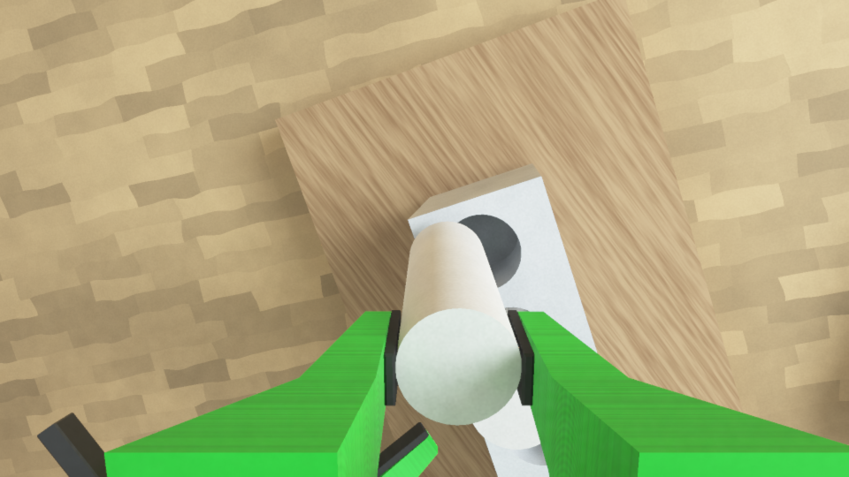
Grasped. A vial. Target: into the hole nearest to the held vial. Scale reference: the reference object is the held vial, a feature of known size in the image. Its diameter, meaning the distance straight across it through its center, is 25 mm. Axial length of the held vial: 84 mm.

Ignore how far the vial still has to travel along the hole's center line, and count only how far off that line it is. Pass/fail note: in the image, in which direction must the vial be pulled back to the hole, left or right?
Right
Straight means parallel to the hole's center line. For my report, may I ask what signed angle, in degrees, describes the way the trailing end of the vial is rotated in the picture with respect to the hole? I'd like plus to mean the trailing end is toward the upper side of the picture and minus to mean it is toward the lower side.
-2°
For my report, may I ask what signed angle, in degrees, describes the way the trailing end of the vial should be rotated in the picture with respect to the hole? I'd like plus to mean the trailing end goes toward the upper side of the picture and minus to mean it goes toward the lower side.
+2°
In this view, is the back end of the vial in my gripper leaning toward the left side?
No
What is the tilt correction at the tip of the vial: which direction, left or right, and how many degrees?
Right, 7°
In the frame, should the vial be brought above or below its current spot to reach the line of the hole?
Above
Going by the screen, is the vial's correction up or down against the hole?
The correction is up on the screen.
